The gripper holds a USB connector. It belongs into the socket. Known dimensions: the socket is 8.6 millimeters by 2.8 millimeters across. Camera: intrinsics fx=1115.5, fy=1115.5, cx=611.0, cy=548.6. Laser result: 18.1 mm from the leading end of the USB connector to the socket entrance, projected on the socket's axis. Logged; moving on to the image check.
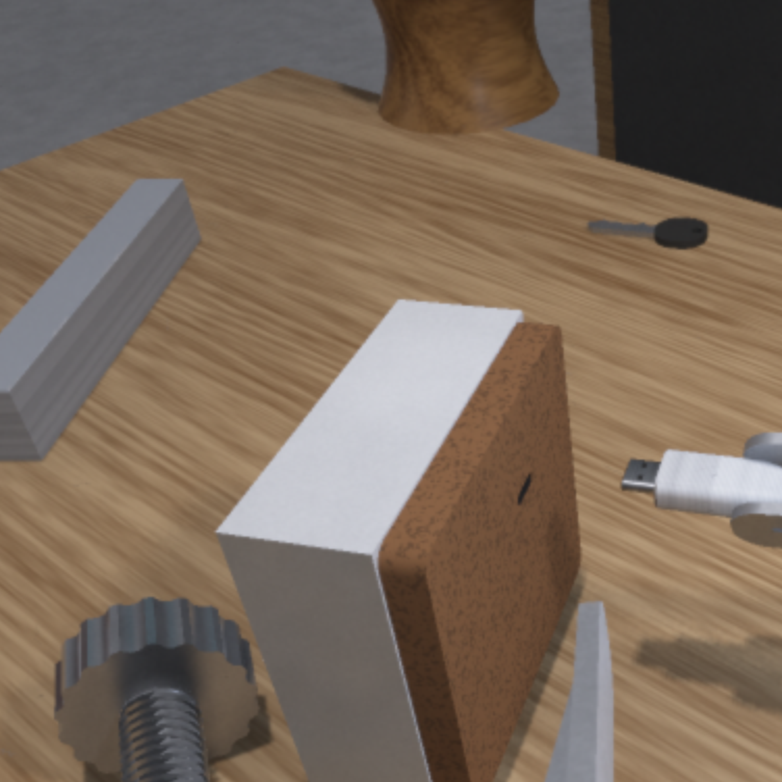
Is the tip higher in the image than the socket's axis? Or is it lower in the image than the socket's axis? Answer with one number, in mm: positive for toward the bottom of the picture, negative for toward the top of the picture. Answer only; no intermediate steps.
-5.2
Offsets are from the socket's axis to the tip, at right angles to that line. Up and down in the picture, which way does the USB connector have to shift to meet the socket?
Down
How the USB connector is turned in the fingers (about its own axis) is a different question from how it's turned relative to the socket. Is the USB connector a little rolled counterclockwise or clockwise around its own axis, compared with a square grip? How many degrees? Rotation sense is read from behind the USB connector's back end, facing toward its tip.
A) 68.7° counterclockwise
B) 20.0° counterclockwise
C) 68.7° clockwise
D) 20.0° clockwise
D
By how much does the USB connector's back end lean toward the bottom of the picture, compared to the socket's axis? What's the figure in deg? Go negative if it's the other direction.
0.1
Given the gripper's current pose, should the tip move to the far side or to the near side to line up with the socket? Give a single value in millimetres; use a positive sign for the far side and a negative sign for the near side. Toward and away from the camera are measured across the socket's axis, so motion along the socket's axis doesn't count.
-6.5
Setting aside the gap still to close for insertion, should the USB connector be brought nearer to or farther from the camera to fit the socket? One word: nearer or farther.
nearer
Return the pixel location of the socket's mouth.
[524, 488]
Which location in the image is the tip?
[625, 474]
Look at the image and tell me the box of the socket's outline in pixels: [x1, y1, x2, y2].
[517, 472, 531, 505]
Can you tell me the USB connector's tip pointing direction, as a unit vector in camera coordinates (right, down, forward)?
[-0.97, -0.13, 0.22]
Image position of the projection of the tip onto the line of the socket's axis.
[615, 500]
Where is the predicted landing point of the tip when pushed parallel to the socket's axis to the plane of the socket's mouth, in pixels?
[537, 463]
